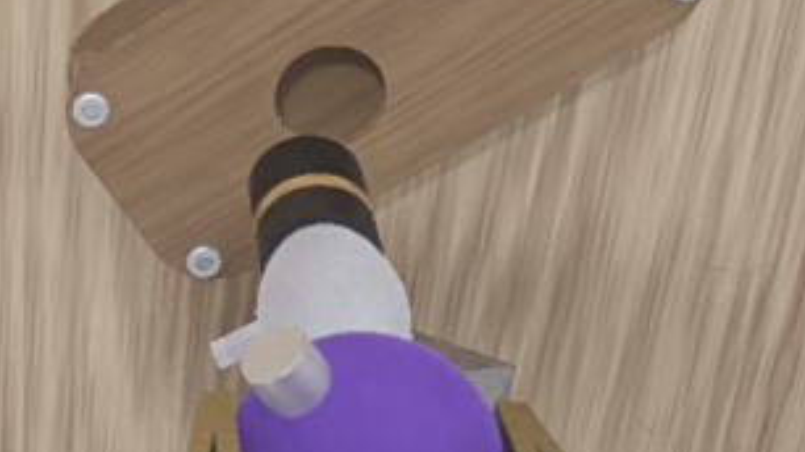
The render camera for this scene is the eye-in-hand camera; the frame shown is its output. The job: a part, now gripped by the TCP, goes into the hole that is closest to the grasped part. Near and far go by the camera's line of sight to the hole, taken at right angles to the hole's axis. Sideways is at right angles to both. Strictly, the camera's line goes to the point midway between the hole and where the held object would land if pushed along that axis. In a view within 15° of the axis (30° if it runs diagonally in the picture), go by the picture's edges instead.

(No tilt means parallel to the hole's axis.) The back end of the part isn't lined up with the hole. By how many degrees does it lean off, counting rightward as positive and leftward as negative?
-3°

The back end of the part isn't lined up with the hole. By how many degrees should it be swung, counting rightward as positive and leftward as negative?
+3°

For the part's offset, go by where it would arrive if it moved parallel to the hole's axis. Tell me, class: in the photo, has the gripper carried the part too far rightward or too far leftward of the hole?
It has carried it too far leftward.

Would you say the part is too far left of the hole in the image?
Yes

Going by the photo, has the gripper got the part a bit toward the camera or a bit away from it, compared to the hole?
A bit away from the camera, 4.9 mm.

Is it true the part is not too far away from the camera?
No

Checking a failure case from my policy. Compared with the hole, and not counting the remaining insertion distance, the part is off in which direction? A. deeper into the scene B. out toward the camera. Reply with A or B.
A

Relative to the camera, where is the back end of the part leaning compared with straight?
Away from the camera
